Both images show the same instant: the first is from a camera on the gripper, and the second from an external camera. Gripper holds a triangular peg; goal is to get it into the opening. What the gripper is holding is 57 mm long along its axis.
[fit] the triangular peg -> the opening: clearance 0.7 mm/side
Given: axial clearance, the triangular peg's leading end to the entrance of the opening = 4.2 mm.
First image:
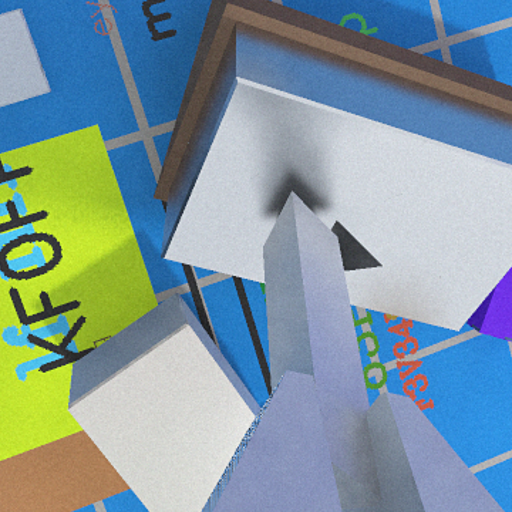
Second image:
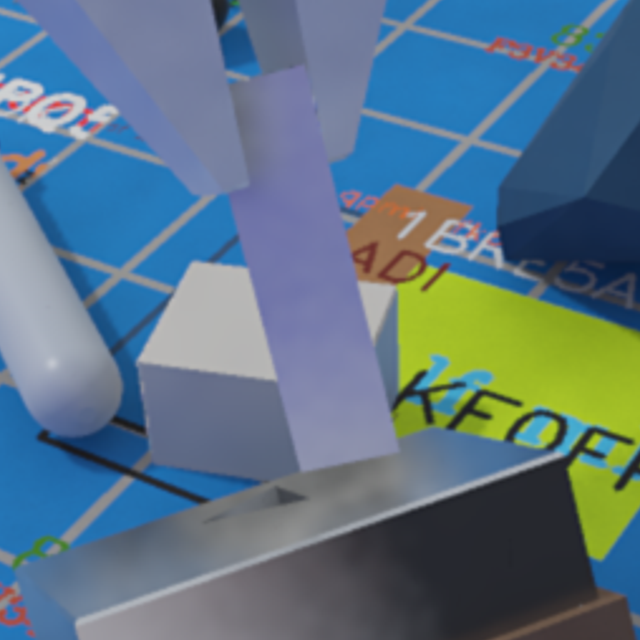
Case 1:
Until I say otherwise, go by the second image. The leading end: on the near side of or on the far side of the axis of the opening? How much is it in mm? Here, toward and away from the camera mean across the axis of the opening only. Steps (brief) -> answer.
The second image: leading end at x=354, y=454, opening at x=262, y=502
The first image: leading end at x=297, y=225, opening at x=341, y=254
Let g be the gap along the axis, d the offset away from the second image's camera, and s the offset to the right in the second image
s ≈ 15.6 mm
In the second image it looks 3.2 mm out along the axis: 0.98 g + 0.2 d - 0.01 s = 3.2
In the first image it looks -7.7 mm across the axis (right is positive): -0.74 d - 0.68 s = -7.7
Solving: g = 4.2 mm, d = -3.9 mm
Final answer: Near side, 3.9 mm

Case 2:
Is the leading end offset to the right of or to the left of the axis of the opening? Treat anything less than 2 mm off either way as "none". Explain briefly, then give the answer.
Leading end at x=354, y=454, opening at x=262, y=502
Gap along the axis ≈ 4.2 mm
Pushed straight in, it lands at x=361, y=480
Its miss has a component of 101.5 px right
Scale that way ≈ 6.49 px/mm
Offset = 101.5 / 6.49 = 15.6 mm
Final answer: Right

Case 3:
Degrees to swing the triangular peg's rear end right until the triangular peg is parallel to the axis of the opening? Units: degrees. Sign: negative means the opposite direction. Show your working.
Leading end at x=354, y=454
50 mm back along its center line: x=271, y=126
If it were straight, that would be at x=267, y=127
The difference has a component of 3.7 px right
At about 6.88 px/mm, that's 3.7 / 6.88 = 0.5 mm
Its rear end leans asin(0.5 / 50) = 1° that way, so its leading end points left
Final answer: -1

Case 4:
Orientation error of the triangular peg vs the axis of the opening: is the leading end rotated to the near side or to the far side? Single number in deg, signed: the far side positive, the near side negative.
+2

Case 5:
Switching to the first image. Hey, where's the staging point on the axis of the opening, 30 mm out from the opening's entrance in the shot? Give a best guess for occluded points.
x=358, y=369

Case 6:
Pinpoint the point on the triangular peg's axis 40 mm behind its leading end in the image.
x=317, y=390

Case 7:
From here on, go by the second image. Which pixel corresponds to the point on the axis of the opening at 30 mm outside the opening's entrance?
x=209, y=314

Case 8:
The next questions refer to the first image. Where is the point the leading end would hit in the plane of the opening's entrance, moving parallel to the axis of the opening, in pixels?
x=296, y=211
